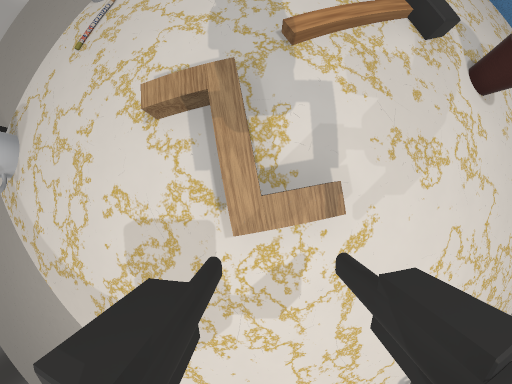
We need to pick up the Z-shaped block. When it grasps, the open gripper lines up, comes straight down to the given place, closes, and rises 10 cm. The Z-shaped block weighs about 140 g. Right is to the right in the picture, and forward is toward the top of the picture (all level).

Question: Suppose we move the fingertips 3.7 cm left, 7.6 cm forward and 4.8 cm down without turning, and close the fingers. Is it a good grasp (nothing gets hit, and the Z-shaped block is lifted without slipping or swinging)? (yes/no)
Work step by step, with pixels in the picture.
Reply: Open fingertips: (189, 161) and (275, 157)
Their height above the table: 1.4 cm
Way in: clear.
The fingers overlap it by 2.0 cm from their tips.
Width at the pads: 2.7 cm
Once gripped, the pads press on it about 10° from head-on.
Weight: about 140 g
Center of mass: (235, 143), 1.3 cm horizontally from the middle of where it's gripped
The pads can hold that.
Answer: yes
